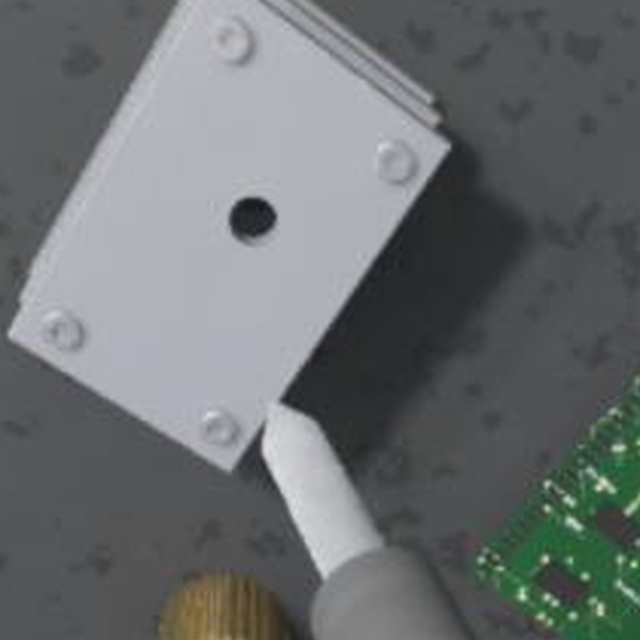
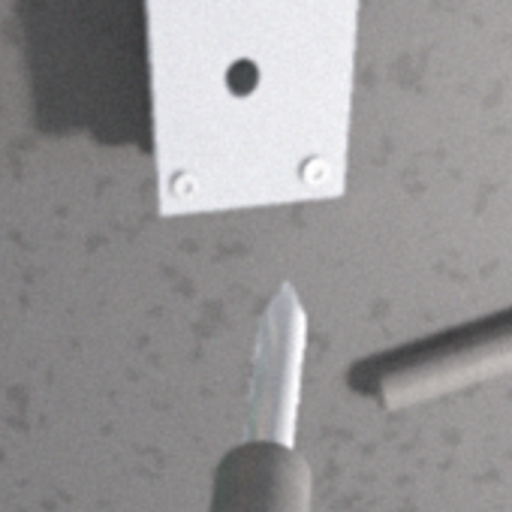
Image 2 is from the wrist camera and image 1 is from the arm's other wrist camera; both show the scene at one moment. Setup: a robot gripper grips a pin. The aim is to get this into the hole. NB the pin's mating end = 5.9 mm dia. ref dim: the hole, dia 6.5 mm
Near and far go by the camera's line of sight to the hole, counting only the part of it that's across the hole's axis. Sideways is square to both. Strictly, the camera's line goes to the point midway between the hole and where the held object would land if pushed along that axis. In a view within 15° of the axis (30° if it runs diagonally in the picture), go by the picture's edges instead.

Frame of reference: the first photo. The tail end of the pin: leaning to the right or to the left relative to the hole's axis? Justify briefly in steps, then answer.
Tip at [273, 405]
30 mm back along its center line: [349, 552]
If it were straight, that would be at [276, 546]
The difference has a component of 73.2 px to the right
At about 11.95 px/mm, that's 73.2 / 11.95 = 6.1 mm
Its tail end leans asin(6.1 / 30) = 12° that way, so its tip points to the left
So: Right

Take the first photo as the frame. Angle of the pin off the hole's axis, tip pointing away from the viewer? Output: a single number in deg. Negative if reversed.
-1

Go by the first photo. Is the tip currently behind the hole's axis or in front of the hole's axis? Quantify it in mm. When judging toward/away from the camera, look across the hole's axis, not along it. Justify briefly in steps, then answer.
The first photo: tip at [273, 405], hole at [253, 221]
The second photo: tip at [287, 284], hole at [242, 78]
Let g be the gap along the axis, d the offset away from the first photo's camera, and s the offset to the right in the first photo
s ≈ 2.1 mm
In the first photo it looks 16.5 mm out along the axis: 0.28 g + 0.96 d - 0.02 s = 16.5
In the second photo it looks 25.2 mm out along the axis: 0.31 g - 0.91 d + 0.27 s = 25.2
Solving: g = 70.1 mm, d = -3.2 mm
So: 3.2 mm in front
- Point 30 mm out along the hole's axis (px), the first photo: [252, 298]
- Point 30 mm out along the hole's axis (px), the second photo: [259, 143]
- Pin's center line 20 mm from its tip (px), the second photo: [275, 374]
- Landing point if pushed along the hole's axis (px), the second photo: [241, 101]
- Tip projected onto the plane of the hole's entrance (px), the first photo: [269, 198]

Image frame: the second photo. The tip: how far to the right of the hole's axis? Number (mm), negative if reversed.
-1.1

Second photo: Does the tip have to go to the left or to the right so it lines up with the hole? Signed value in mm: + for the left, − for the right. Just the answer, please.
-1.1
